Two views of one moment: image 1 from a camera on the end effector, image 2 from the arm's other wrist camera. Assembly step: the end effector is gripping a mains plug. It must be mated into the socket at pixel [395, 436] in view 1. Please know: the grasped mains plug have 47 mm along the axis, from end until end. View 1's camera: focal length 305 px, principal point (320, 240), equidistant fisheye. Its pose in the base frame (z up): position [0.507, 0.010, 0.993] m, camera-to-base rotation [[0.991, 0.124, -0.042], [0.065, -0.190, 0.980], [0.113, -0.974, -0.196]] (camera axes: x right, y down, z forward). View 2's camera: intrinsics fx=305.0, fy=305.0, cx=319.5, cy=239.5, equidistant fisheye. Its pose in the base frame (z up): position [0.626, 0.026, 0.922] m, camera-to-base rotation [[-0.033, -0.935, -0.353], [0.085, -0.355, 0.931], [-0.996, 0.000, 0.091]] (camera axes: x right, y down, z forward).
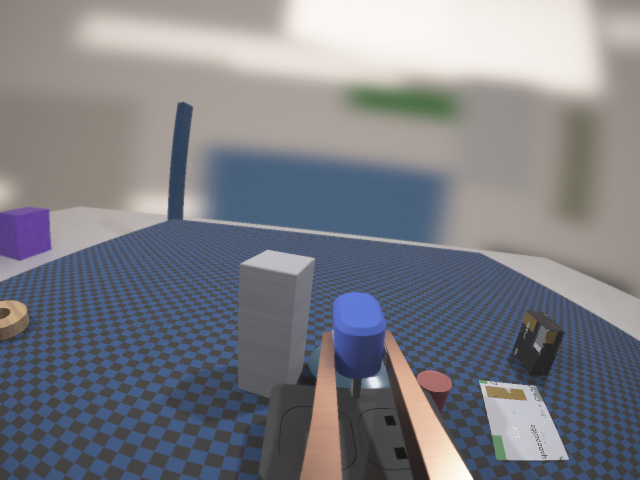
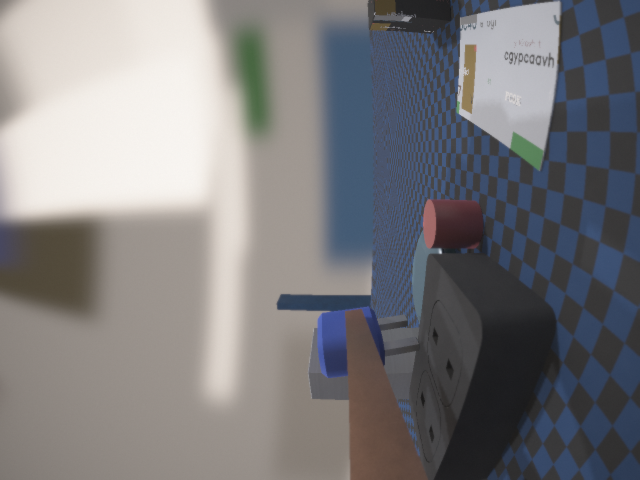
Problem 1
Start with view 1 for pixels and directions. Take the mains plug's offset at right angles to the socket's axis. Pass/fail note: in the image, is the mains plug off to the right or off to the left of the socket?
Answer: Off to the left
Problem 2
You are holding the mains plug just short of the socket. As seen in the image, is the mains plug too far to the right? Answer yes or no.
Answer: No
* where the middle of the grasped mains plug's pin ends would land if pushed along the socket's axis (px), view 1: (352, 385)
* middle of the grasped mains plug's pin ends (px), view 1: (353, 381)
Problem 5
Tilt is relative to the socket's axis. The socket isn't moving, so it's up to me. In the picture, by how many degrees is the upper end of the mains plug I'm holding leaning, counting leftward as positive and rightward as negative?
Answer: 5°
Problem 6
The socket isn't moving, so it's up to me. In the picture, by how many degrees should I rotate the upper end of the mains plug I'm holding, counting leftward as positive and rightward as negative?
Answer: -5°
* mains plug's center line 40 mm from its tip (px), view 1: (357, 321)
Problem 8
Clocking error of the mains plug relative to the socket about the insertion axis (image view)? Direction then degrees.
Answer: CW 2 deg
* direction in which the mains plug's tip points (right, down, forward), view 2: [0.99, -0.13, -0.04]
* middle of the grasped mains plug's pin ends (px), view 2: (412, 331)
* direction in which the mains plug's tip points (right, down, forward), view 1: [0.00, 0.96, 0.28]
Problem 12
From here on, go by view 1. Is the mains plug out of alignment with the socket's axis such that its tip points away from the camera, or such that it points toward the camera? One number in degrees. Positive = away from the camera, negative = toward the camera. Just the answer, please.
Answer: 7
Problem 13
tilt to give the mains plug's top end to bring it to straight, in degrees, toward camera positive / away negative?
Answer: -7°
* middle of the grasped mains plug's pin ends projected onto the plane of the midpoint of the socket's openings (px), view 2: (417, 330)
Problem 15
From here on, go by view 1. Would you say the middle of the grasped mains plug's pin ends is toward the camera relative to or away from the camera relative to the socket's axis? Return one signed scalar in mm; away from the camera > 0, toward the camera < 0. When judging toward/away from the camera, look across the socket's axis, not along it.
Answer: 32.2
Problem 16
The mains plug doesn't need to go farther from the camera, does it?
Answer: No, it doesn't.
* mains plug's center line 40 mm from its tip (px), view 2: (334, 342)
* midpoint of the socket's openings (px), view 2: (442, 351)
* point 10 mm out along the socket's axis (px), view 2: (416, 353)
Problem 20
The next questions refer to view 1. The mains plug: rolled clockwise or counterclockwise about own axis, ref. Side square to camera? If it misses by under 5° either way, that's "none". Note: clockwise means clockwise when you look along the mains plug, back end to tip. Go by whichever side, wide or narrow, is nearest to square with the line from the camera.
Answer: counterclockwise
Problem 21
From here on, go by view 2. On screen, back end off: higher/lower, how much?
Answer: Lower, 8°
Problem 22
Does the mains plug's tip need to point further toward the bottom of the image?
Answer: Yes
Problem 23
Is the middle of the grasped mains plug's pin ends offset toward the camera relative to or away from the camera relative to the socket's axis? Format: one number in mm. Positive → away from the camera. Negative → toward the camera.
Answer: 41.7
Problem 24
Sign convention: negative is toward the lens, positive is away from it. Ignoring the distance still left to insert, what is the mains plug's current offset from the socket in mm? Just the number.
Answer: 41.7
